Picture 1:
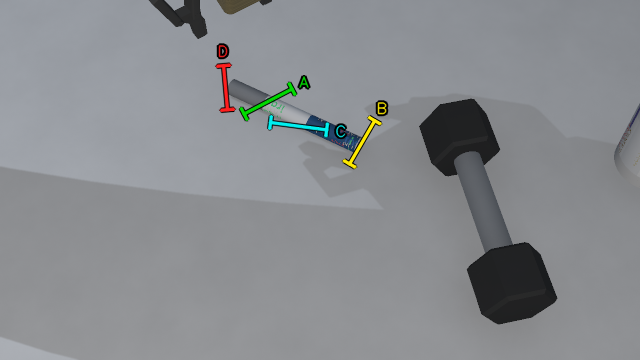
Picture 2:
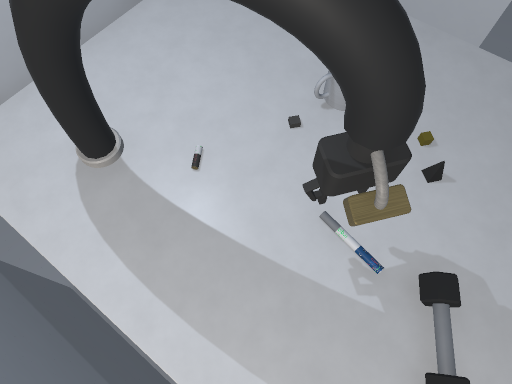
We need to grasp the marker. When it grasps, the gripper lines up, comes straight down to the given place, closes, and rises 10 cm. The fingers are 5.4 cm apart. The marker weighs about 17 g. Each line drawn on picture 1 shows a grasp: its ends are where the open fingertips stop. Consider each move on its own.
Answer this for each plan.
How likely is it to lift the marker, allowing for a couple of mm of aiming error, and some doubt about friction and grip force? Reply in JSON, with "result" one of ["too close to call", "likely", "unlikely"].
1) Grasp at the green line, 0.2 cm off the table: {"result": "likely"}
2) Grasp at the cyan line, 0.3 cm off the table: {"result": "unlikely"}
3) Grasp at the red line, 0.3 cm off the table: {"result": "unlikely"}
